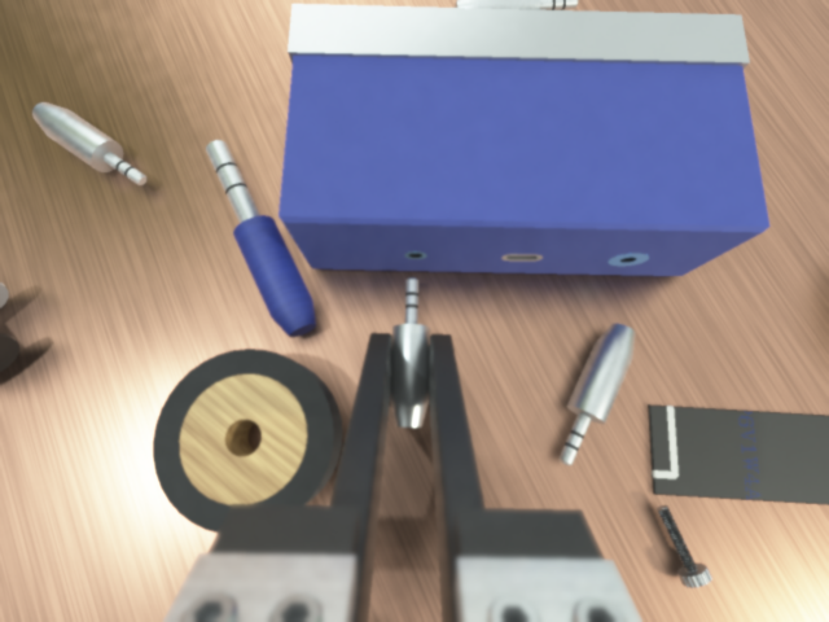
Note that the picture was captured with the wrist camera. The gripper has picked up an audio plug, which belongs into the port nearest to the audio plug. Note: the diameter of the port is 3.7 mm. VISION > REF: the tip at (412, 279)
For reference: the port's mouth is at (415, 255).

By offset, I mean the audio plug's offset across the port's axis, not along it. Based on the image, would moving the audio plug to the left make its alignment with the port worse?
Yes
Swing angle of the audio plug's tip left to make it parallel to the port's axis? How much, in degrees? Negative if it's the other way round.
0
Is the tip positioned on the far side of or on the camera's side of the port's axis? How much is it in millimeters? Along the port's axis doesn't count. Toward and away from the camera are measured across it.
9 mm to the far side
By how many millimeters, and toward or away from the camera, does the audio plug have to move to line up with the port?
9 mm toward the camera.
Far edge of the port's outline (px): (415, 257)
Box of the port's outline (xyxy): [408, 253, 422, 257]
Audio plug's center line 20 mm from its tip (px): (410, 349)
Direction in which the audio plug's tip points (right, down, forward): [0.02, -0.97, 0.23]
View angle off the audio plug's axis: 73°
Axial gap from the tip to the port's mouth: 4 mm
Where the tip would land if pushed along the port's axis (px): (412, 266)
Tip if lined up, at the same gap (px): (415, 269)
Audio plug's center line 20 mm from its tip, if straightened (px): (411, 349)
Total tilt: 0°
